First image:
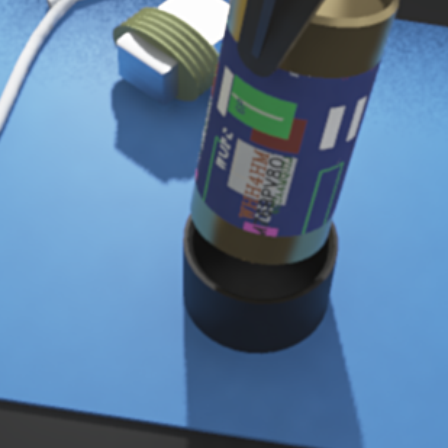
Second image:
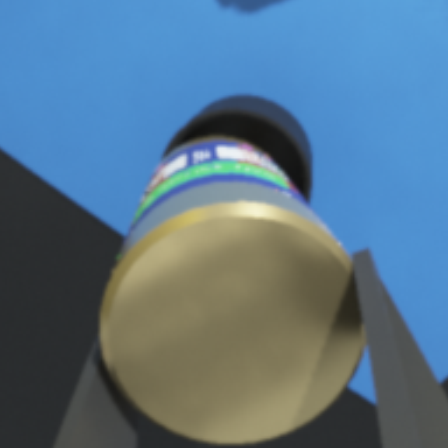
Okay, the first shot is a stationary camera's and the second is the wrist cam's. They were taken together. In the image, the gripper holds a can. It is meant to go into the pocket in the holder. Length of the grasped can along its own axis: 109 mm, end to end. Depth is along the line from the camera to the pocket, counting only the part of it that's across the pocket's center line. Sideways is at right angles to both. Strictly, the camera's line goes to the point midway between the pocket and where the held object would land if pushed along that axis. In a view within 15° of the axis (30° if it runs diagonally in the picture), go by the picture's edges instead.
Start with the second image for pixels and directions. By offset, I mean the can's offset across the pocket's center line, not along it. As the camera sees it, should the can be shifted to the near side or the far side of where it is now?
the near side
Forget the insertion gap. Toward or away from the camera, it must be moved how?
Toward the camera
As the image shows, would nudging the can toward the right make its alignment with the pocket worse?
No
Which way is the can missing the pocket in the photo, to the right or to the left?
It's missing it to the left.
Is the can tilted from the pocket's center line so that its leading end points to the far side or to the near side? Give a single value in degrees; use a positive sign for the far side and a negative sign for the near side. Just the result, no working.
11
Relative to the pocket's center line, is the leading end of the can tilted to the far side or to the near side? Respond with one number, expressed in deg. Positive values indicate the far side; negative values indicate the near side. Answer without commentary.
11
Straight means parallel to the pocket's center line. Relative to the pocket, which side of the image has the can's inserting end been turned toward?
Left
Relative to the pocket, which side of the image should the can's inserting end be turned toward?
Right
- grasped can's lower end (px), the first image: (258, 219)
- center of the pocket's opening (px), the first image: (261, 239)
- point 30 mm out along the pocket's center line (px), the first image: (265, 193)
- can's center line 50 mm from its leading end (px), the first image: (284, 118)
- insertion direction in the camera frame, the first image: [-0.08, 0.59, 0.80]
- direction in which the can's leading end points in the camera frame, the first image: [-0.21, 0.72, 0.66]
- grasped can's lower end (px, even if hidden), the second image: (216, 208)
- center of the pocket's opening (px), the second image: (233, 185)
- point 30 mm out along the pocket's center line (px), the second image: (222, 210)
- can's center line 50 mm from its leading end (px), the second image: (222, 248)
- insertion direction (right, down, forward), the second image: [0.09, -0.45, 0.89]
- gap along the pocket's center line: 19.2 mm
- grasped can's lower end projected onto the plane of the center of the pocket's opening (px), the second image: (224, 192)
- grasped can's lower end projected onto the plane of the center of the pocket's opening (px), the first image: (256, 247)
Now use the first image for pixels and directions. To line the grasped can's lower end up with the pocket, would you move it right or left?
right
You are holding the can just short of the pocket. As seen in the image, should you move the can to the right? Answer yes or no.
Yes
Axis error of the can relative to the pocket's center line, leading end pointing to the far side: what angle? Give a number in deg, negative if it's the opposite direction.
-12
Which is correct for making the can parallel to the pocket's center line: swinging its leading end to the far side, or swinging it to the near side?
far side
